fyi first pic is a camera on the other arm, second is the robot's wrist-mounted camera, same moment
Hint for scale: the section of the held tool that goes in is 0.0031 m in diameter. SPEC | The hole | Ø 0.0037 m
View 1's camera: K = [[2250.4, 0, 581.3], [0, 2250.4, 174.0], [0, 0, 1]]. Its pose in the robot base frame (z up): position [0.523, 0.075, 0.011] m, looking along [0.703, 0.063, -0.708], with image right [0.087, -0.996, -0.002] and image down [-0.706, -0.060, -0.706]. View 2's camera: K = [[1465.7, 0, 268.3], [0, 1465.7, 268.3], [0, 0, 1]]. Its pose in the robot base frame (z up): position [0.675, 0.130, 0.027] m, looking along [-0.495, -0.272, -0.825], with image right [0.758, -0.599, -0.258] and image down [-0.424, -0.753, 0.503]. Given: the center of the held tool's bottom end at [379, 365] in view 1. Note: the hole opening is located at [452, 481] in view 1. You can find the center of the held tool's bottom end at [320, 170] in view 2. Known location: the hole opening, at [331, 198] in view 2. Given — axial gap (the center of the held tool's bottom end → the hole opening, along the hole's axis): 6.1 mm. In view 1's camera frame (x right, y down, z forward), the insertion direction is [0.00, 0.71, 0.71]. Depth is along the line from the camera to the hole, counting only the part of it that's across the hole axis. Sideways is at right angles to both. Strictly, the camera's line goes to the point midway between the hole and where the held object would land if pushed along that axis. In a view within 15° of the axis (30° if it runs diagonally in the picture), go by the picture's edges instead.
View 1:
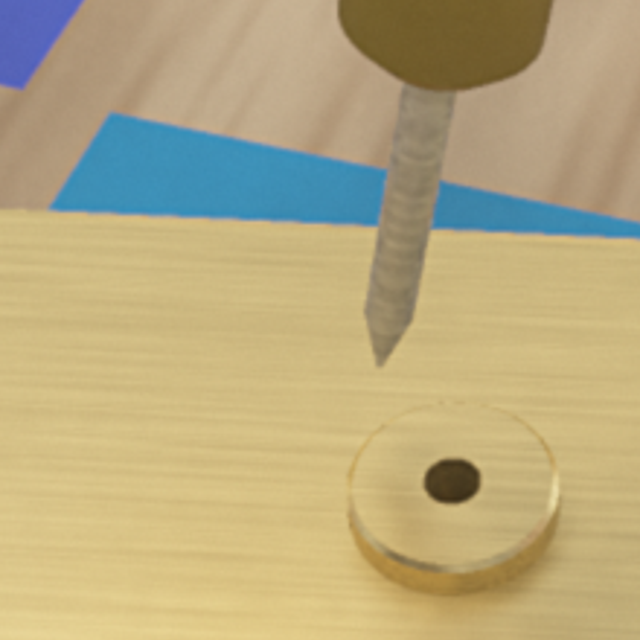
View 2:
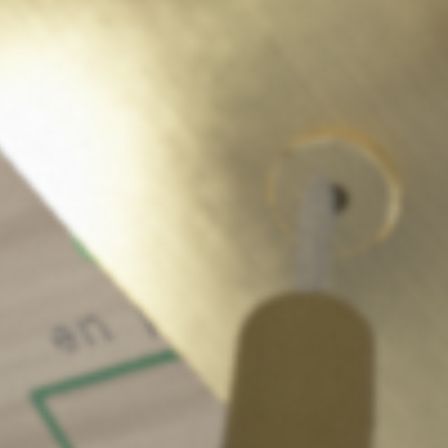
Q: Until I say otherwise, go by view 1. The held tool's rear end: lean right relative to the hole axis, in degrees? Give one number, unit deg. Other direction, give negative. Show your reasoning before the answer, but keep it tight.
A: Leading end at [379, 365]
20 mm back along its center line: [423, 121]
If it were straight, that would be at [356, 136]
The difference has a component of 68.5 px right
At about 17.68 px/mm, that's 68.5 / 17.68 = 3.9 mm
Its rear end leans asin(3.9 / 20) = 11° that way, so its leading end points left
Answer: 11
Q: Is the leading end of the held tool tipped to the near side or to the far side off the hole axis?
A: Near side
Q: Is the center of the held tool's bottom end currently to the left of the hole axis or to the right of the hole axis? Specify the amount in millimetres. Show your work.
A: Leading end at [379, 365], hole at [452, 481]
Gap along the axis ≈ 6.1 mm
Pushed straight in, it lands at [385, 426]
Its miss has a component of 61.8 px left
Scale that way ≈ 15.69 px/mm
Offset = 61.8 / 15.69 = 3.9 mm
Answer: 3.9 mm left
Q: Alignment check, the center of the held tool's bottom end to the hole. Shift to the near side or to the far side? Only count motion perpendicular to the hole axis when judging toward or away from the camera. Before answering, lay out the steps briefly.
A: View 1: leading end at [379, 365], hole at [452, 481]
View 2: leading end at [320, 170], hole at [331, 198]
Let g be the gap along the axis, d the offset away from view 1's camera, and s the offset to the right in view 1
s ≈ -3.9 mm
In view 1 it looks 7.5 mm out along the axis: 0.61 g + 0.8 d + 0.02 s = 7.5
In view 2 it looks -2.0 mm out along the axis: 0.51 g - 0.81 d + 0.28 s = -2.0
Solving: g = 6.0 mm, d = 4.9 mm
Answer: Near side
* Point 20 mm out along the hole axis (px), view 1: [437, 267]
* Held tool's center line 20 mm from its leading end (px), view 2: [310, 293]
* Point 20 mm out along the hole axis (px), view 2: [283, 299]
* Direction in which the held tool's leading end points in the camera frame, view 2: [0.07, -0.58, 0.81]
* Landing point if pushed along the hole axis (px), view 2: [334, 143]
